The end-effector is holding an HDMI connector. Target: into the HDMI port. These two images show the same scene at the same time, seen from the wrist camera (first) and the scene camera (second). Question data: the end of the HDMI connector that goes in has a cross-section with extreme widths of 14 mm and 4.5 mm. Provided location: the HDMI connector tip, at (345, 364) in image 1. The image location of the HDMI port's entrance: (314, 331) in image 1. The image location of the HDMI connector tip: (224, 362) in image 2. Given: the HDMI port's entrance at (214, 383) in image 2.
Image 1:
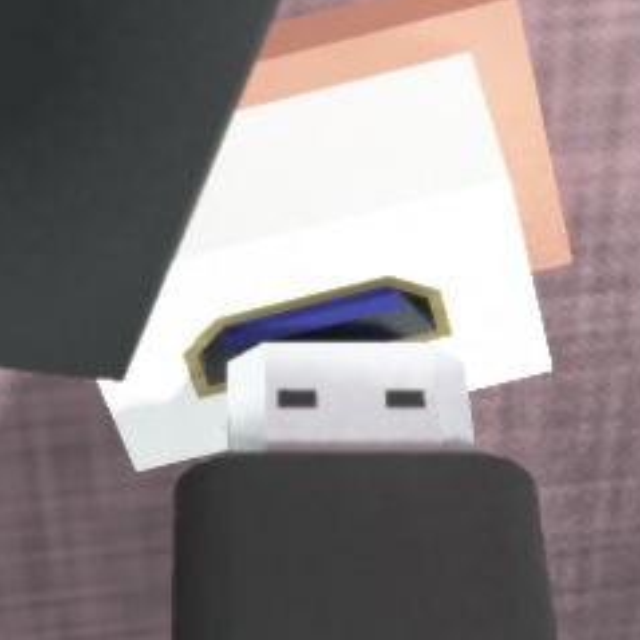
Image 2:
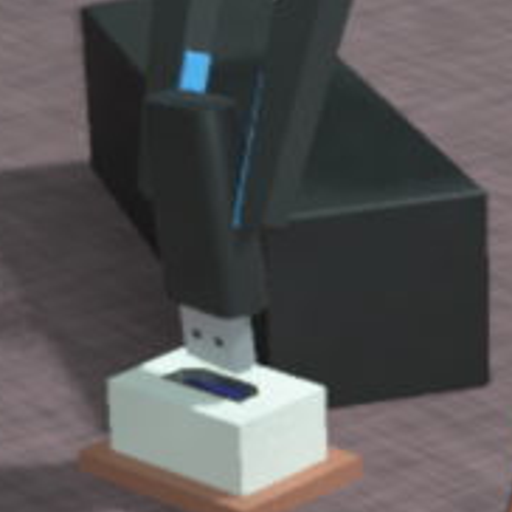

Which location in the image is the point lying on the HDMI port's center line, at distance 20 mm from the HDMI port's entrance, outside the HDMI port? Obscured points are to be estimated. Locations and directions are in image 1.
(367, 618)
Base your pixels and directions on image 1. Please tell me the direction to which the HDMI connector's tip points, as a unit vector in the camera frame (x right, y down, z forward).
[0.00, -0.61, 0.79]
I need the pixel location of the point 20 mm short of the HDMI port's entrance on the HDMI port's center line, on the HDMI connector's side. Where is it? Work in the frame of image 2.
(208, 254)
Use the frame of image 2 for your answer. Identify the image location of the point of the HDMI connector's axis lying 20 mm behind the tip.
(207, 229)
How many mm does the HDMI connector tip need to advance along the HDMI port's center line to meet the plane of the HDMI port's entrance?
3.6 mm
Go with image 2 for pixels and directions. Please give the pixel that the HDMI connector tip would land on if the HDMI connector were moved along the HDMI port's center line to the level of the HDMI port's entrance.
(225, 384)
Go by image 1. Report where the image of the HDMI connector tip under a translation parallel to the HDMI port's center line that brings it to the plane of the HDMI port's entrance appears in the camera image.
(336, 318)
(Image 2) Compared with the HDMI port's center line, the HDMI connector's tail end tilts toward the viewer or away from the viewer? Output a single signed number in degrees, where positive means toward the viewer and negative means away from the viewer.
-4
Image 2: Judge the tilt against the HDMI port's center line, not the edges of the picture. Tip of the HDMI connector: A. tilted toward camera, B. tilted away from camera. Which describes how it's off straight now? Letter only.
A
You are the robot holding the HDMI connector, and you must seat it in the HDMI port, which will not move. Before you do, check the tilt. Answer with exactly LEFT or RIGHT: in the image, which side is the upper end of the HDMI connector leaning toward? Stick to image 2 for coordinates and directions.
LEFT
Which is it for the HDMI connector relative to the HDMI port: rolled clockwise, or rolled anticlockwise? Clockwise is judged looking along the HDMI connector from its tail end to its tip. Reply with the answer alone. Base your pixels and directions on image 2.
Clockwise
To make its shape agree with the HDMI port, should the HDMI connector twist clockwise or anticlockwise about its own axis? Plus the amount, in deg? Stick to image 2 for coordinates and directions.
14 deg anticlockwise
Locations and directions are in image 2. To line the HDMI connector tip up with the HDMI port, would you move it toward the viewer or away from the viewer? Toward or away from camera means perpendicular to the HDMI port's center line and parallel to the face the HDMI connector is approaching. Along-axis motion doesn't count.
Away
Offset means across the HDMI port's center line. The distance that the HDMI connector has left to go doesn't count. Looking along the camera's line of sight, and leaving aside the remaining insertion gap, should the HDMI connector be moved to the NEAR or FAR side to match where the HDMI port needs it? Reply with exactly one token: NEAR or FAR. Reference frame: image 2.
FAR
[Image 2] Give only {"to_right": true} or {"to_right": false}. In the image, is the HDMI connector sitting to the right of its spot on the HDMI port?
{"to_right": true}
